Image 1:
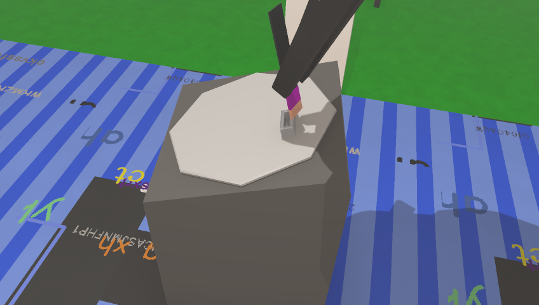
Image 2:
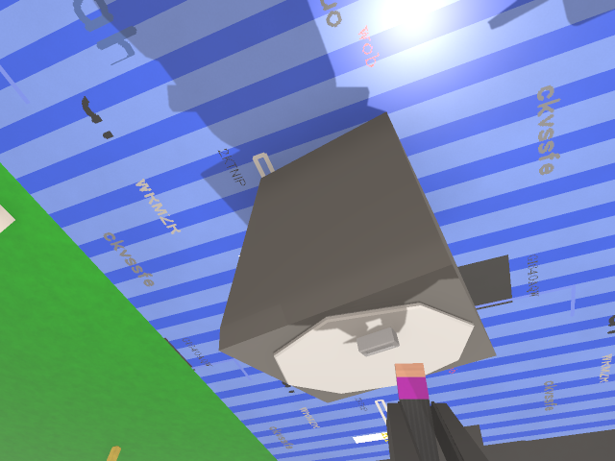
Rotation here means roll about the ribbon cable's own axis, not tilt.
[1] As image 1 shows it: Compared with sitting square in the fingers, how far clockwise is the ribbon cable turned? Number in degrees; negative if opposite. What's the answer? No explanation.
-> -5
